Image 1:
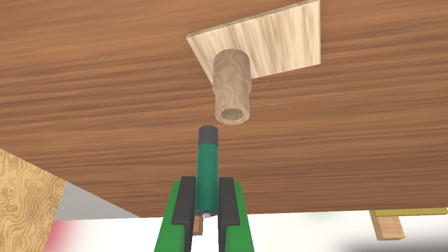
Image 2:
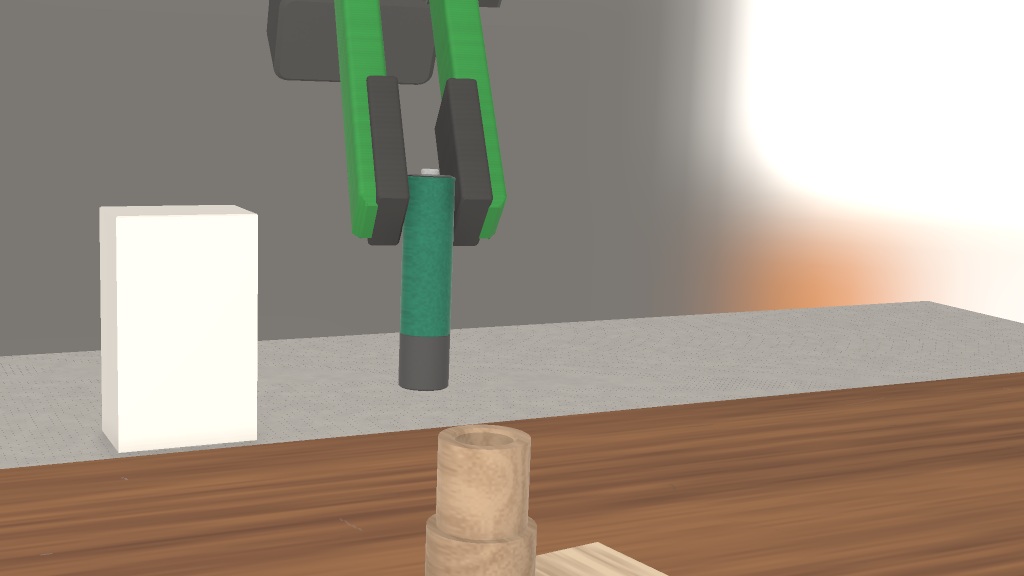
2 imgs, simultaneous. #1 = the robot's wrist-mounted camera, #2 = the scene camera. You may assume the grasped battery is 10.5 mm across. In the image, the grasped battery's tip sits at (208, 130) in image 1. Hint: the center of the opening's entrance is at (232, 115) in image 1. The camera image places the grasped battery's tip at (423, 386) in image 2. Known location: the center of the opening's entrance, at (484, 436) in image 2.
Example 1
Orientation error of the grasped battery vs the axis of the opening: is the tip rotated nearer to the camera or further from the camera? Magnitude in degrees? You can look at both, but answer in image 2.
Nearer, 3°
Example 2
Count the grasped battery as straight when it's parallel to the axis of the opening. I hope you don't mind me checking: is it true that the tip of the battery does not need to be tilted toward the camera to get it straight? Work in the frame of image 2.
Yes
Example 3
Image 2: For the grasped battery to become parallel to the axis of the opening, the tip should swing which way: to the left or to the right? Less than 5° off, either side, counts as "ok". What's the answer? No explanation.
ok
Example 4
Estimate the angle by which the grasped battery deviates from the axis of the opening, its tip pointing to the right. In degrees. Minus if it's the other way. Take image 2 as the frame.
0
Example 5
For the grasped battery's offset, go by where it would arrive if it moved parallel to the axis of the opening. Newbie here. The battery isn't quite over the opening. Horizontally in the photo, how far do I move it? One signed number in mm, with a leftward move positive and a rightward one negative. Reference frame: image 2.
-13.2 mm
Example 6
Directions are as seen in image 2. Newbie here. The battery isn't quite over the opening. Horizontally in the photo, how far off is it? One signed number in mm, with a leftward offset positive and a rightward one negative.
+13.2 mm
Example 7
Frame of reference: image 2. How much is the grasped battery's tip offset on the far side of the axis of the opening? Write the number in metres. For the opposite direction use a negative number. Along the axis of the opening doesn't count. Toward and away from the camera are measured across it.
-0.0014
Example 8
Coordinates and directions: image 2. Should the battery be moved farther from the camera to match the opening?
Yes
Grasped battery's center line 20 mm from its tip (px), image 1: (207, 164)
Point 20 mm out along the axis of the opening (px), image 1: (233, 147)
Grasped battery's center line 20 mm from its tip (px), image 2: (426, 291)
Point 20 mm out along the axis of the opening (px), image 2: (487, 344)
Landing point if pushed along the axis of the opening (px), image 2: (422, 436)
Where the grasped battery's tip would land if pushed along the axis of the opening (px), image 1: (209, 113)
